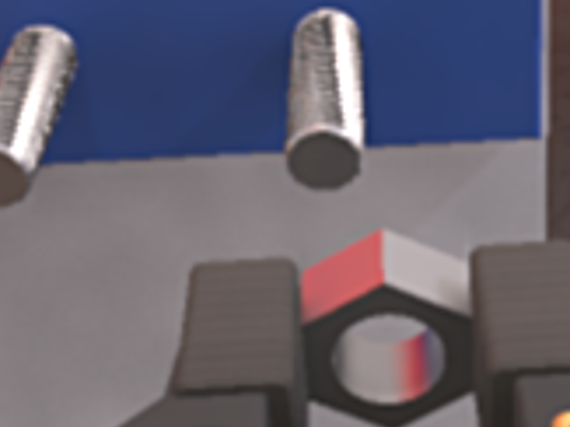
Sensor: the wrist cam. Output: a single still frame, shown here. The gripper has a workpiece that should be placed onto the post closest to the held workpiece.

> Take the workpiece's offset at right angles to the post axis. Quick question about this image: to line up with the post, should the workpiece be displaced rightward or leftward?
It should be displaced leftward.

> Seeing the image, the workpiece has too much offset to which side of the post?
The right

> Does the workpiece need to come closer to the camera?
No.

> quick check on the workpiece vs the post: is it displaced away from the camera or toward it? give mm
toward the camera, 4.4 mm
